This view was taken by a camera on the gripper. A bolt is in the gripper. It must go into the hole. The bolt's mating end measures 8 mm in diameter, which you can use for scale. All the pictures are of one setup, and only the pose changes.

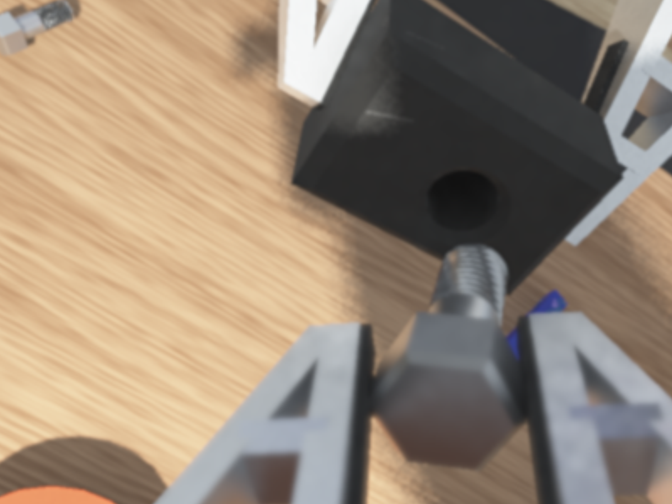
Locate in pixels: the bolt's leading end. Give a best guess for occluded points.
(473, 273)
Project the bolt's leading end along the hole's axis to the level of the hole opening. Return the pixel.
(469, 216)

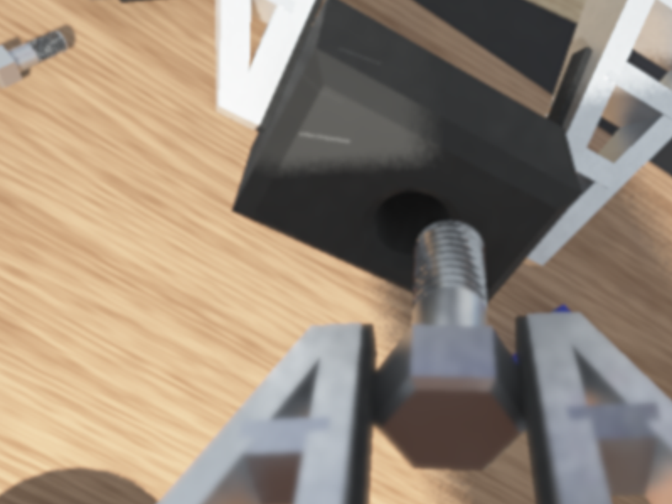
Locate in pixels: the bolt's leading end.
(449, 247)
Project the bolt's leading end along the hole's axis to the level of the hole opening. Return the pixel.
(448, 228)

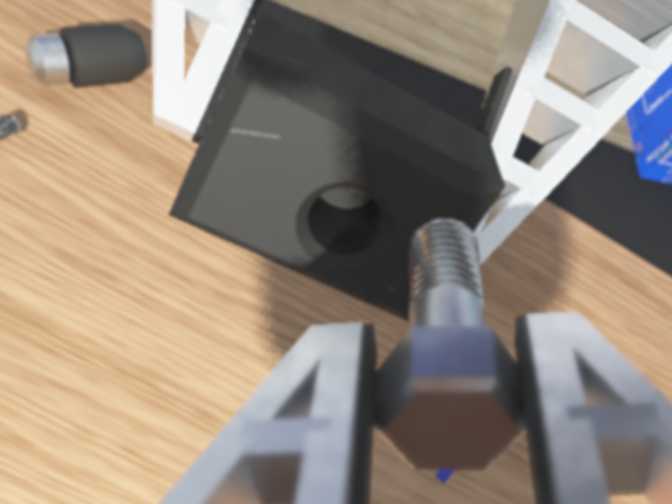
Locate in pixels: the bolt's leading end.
(443, 246)
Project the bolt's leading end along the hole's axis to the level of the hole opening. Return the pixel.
(438, 215)

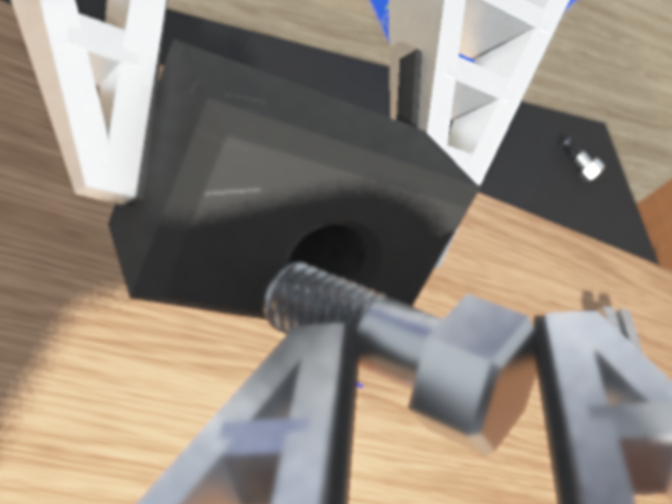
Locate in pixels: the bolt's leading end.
(287, 295)
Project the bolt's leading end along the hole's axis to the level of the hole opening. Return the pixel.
(279, 282)

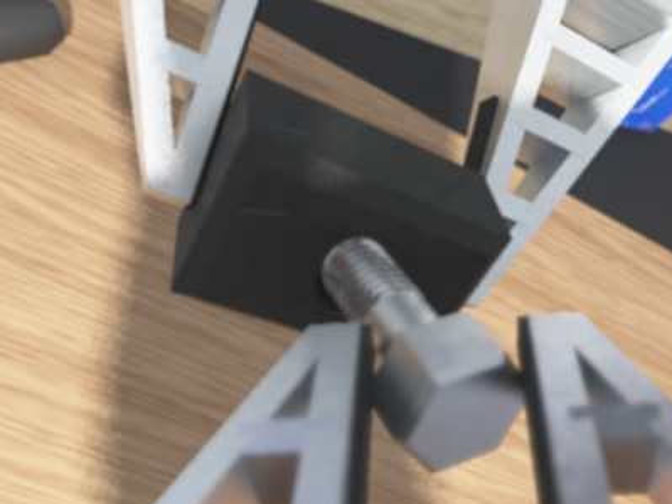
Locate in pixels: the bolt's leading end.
(352, 266)
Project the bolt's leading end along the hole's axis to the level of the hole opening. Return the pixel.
(350, 254)

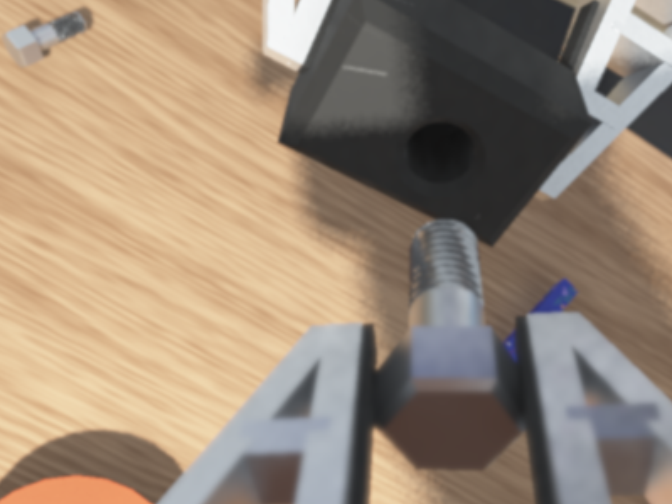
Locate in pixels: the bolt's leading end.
(443, 246)
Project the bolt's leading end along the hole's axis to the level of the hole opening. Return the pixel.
(440, 159)

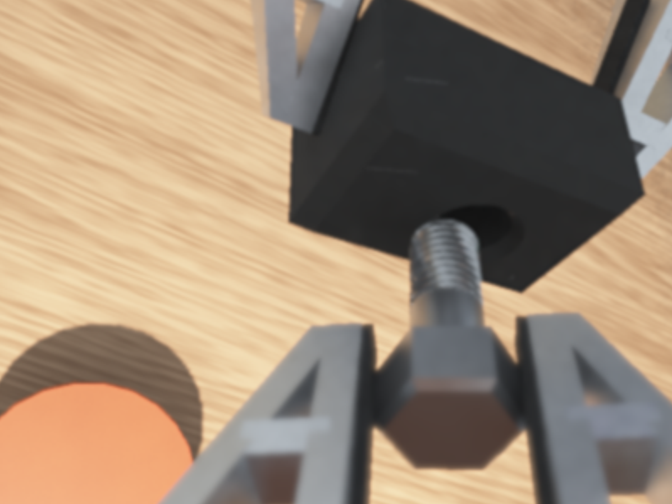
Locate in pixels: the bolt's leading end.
(443, 246)
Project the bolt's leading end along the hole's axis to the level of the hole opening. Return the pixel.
(442, 230)
